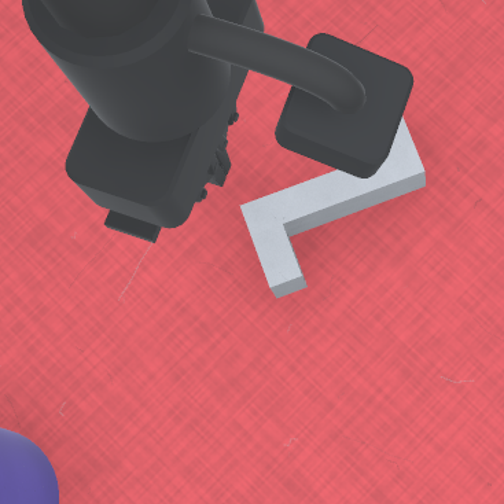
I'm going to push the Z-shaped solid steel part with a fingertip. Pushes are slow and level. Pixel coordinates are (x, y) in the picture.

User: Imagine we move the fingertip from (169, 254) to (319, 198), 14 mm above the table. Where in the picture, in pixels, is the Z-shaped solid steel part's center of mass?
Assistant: (335, 195)

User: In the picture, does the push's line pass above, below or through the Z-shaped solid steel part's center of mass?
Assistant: Through it

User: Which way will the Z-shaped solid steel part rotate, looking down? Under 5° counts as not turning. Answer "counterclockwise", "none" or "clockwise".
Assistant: none
